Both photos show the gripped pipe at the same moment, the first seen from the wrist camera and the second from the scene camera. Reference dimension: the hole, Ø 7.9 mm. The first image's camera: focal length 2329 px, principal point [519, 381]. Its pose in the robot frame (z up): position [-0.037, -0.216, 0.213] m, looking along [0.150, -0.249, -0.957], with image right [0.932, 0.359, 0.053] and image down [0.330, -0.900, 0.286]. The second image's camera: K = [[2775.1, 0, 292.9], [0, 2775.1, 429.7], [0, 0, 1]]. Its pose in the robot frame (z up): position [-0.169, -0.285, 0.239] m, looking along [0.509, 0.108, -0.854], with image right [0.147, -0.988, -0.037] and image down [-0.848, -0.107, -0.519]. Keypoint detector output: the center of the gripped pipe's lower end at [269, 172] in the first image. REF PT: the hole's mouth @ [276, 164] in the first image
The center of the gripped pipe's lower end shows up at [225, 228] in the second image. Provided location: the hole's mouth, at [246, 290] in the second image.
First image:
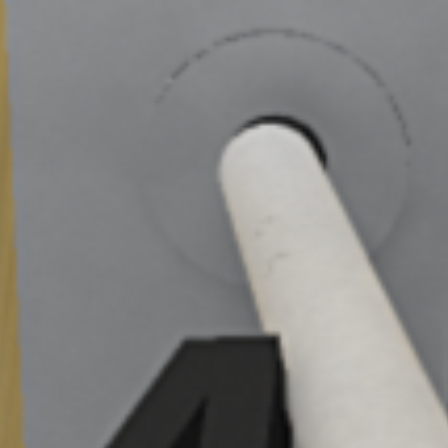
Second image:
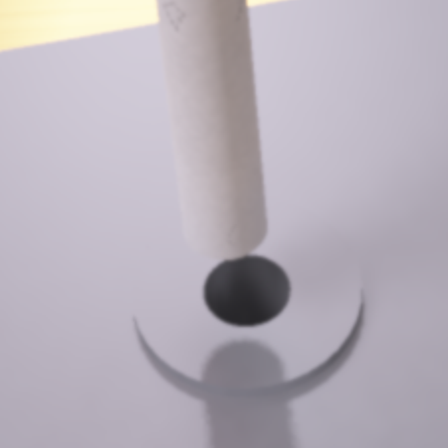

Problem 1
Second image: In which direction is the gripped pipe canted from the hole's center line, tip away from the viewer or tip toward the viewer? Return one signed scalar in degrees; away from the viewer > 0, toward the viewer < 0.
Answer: -7
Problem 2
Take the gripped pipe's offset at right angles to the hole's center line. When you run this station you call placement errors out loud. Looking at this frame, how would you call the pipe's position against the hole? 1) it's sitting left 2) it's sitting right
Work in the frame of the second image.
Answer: 1
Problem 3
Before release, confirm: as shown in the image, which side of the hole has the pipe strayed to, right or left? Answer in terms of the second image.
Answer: Left
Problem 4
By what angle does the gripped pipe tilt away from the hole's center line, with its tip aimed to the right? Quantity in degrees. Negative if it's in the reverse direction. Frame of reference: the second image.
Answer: 0
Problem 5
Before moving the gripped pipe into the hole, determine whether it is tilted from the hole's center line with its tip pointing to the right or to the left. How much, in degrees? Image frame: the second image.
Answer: 0°
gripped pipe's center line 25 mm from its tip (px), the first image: [301, 253]
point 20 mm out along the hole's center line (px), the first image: [263, 220]
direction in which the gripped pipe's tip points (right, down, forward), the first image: [-0.18, -0.29, 0.94]
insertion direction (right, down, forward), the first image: [-0.05, -0.29, 0.96]
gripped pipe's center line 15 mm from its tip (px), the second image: [212, 104]
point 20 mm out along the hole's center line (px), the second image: [234, 155]
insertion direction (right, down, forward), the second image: [0.04, 0.52, 0.85]
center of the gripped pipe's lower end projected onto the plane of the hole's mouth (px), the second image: [232, 293]
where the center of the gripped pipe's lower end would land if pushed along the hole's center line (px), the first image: [275, 147]
